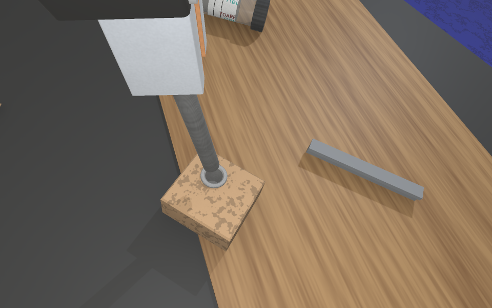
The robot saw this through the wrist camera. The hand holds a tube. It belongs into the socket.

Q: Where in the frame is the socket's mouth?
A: (214,174)
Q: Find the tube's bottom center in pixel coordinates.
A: (211,165)
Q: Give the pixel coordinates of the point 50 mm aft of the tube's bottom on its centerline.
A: (187,102)
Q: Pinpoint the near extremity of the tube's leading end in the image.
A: (210,172)
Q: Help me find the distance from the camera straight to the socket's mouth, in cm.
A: 18.4 cm
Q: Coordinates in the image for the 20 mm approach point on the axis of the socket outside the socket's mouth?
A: (216,156)
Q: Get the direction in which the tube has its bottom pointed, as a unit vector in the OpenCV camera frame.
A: [0.12, 0.53, 0.84]
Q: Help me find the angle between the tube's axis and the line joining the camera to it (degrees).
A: 32.1°
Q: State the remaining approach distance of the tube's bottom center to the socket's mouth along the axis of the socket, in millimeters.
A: 13.4 mm
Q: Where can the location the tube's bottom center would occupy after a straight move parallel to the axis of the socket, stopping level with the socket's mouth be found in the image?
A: (209,177)
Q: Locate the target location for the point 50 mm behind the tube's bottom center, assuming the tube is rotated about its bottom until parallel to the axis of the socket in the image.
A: (219,101)
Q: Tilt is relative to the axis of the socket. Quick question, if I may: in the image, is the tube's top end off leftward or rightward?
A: It is off 14.4° leftward.
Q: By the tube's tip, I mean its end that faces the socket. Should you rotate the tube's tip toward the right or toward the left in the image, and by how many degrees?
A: Toward the left, 14.4°
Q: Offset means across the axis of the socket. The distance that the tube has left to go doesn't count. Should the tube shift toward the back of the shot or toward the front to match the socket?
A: Toward the back
